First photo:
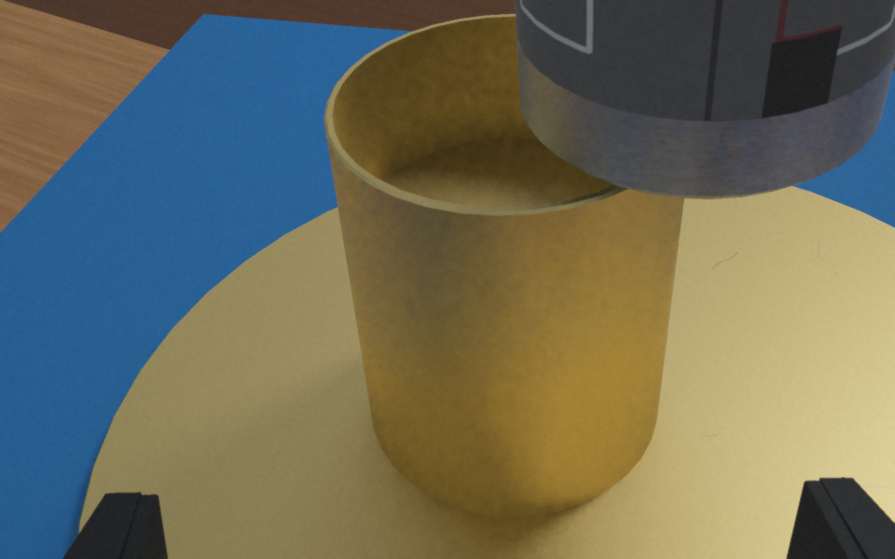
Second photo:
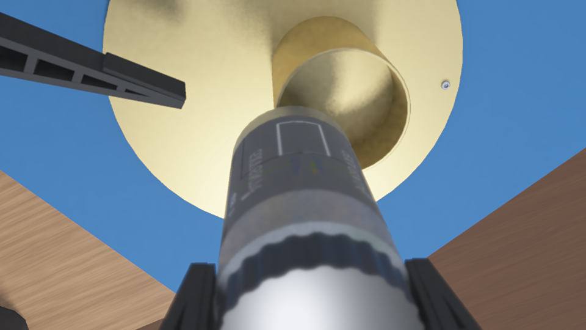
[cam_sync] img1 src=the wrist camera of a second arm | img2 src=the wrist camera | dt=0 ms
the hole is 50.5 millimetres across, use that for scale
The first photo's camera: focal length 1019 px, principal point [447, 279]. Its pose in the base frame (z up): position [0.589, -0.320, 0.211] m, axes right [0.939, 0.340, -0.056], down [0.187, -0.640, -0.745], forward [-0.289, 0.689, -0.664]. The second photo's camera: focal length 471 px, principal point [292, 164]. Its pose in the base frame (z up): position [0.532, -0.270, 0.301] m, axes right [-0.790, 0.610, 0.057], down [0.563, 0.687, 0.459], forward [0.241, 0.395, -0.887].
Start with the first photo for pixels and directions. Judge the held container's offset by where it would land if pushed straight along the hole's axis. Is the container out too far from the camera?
No
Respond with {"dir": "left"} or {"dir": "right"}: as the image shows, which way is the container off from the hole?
{"dir": "right"}
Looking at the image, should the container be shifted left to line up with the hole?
Yes
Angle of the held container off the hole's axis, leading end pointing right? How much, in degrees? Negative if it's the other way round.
2
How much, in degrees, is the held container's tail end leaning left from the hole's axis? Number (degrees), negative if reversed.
2
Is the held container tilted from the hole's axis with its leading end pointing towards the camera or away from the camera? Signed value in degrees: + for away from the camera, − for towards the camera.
1
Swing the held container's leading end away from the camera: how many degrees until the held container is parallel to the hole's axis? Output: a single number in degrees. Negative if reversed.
-1
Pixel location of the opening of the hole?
[506, 99]
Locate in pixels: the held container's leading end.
[694, 100]
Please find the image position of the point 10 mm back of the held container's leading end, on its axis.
[700, 34]
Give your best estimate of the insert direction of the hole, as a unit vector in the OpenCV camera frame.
[0.06, 0.75, 0.66]
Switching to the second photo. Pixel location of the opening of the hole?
[343, 116]
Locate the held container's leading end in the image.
[292, 161]
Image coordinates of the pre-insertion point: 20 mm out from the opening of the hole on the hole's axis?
[351, 137]
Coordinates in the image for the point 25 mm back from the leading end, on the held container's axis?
[296, 192]
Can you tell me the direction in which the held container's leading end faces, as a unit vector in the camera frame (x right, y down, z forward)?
[-0.06, -0.43, 0.90]
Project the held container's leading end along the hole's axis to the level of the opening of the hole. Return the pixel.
[291, 157]
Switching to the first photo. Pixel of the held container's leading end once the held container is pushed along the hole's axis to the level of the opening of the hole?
[692, 120]
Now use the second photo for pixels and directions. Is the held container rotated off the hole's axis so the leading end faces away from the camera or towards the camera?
away
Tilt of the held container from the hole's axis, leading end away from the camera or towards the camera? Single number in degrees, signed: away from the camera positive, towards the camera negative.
2
